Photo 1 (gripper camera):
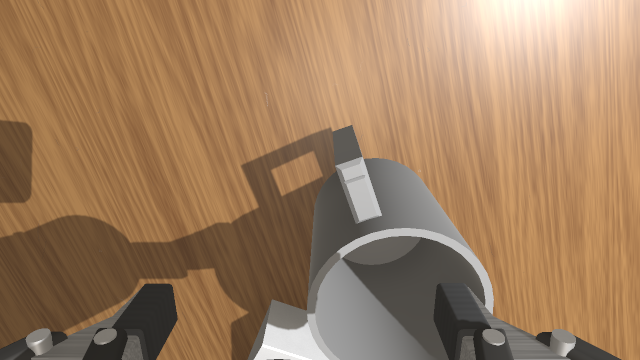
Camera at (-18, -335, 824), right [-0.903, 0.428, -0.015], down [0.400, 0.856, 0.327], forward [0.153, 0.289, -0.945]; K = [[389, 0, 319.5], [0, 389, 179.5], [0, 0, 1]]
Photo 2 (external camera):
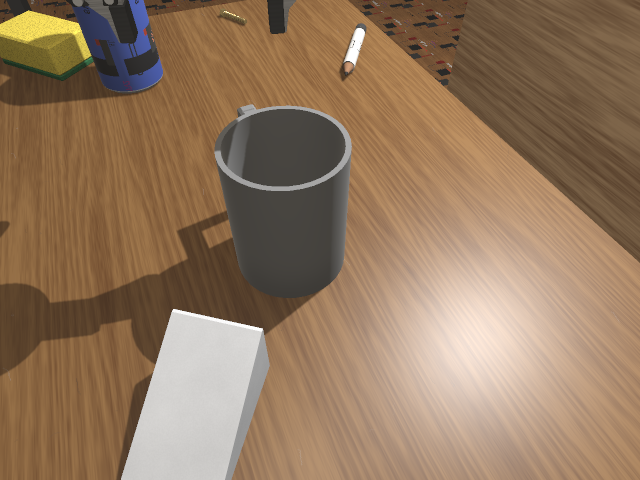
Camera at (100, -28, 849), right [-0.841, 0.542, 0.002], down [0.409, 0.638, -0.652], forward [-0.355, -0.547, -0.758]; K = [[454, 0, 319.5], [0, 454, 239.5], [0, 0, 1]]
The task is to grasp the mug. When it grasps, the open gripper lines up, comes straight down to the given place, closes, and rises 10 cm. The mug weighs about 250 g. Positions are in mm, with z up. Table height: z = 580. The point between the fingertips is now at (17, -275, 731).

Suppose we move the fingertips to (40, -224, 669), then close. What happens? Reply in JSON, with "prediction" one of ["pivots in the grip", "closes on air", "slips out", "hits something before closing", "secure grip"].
{"prediction": "secure grip"}
